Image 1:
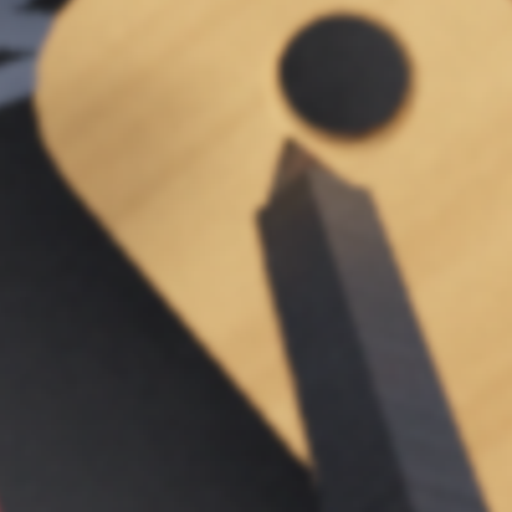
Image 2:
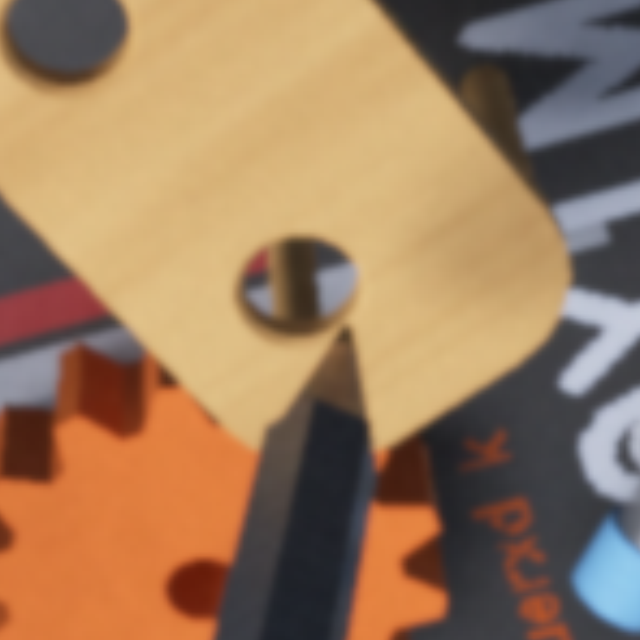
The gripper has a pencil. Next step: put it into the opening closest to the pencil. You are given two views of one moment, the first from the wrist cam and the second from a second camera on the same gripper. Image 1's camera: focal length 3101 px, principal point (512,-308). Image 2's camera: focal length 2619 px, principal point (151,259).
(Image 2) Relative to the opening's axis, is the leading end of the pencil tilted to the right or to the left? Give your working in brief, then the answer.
Leading end at (347,328)
30 mm back along its center line: (308,511)
If it were straight, that would be at (372,533)
The difference has a component of 61.0 px to the left
At about 12.96 px/mm, that's 61.0 / 12.96 = 4.7 mm
Its back end leans asin(4.7 / 30) = 9° that way, so its leading end points to the right
Answer: Right

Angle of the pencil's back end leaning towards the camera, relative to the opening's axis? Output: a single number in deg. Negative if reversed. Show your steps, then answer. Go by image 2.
Leading end at (347,328)
30 mm back along its center line: (308,511)
If it were straight, that would be at (372,533)
The difference has a component of 24.9 px nearer to the camera
At about 10.49 px/mm, that's 24.9 / 10.49 = 2.4 mm
Its back end leans asin(2.4 / 30) = 5° that way, so its leading end points further from the camera
Answer: 5

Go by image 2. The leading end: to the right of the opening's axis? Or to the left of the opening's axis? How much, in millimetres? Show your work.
Leading end at (347,328), opening at (301,291)
Gap along the axis ≈ 10.0 mm
Pushed straight in, it lands at (340,270)
Its miss has a component of 40.7 px to the right
Scale that way ≈ 11.04 px/mm
Offset = 40.7 / 11.04 = 3.7 mm
Answer: 3.7 mm right

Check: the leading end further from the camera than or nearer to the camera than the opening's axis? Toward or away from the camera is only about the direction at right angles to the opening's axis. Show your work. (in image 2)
Image 2: leading end at (347,328), opening at (301,291)
Image 1: leading end at (289,141), opening at (340,81)
Let g be the gap along the axis, d the offset away from image 2's camera, and s the offset to the right in image 2
s ≈ 3.7 mm
In image 2 it looks 3.6 mm out along the axis: 0.52 g + 0.86 d - 0.01 s = 3.6
In image 1 it looks 5.3 mm out along the axis: 0.24 g - 0.91 d + 0.33 s = 5.3
Solving: g = 10.0 mm, d = -1.8 mm
Answer: Nearer
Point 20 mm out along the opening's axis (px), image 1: (326,147)
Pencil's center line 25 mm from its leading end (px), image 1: (323,254)
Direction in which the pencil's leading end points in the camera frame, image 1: [-0.17, -0.17, 0.97]
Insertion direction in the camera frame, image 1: [0.00, -0.11, 0.99]
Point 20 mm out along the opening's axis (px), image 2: (313,413)
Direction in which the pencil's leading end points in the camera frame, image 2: [0.17, -0.45, 0.88]
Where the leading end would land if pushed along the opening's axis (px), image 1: (298,109)

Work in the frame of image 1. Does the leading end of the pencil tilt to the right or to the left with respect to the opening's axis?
Left

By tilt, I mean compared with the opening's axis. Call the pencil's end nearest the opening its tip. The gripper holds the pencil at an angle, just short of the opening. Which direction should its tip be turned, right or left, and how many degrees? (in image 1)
Right, 10 degrees

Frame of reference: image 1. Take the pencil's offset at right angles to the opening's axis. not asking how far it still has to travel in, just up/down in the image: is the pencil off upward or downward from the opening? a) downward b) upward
a

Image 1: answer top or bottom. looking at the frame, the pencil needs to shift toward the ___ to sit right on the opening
top
